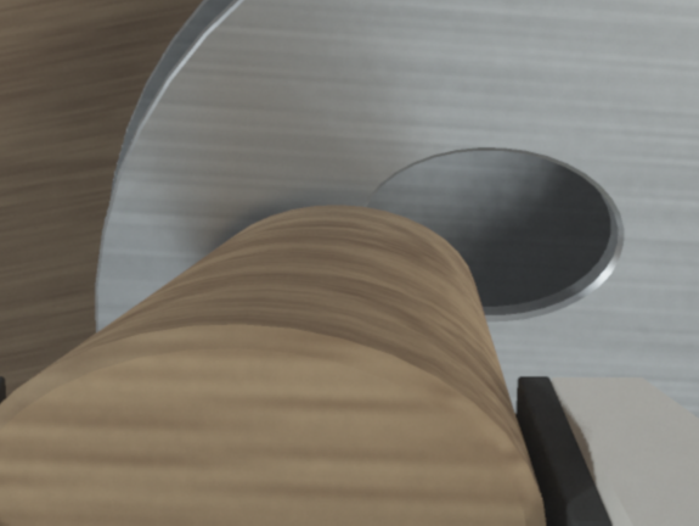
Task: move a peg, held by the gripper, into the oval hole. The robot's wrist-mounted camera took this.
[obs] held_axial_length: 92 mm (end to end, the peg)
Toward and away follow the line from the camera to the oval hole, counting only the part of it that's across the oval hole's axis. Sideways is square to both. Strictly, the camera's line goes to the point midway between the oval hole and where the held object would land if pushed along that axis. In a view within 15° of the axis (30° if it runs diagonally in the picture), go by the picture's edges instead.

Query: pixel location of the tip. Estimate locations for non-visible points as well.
(338,293)
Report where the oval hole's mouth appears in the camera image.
(491,236)
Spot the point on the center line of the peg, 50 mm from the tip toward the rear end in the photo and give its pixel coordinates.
(303,375)
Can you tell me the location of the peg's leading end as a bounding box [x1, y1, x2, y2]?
[215, 213, 464, 374]
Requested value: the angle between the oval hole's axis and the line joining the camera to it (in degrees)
25°
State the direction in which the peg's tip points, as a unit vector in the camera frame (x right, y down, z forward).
[0.11, 0.04, 0.99]
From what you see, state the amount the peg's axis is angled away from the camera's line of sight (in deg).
9°
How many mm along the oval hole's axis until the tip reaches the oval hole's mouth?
6.2 mm
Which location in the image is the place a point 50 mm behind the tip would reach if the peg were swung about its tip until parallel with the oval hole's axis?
(399,509)
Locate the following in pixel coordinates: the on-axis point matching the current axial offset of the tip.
(502,252)
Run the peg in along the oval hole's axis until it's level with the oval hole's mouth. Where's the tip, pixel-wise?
(333,275)
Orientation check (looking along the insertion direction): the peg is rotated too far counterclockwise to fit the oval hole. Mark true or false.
True
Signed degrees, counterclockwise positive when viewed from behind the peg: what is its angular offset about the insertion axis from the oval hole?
+5
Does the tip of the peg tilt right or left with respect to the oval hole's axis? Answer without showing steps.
Right
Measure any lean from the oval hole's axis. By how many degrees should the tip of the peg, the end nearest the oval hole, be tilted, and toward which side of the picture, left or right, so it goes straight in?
3° to the left
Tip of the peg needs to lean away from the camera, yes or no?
No
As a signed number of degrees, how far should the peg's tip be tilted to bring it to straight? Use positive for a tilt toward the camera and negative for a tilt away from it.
+18°
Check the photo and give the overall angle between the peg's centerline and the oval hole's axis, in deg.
18°
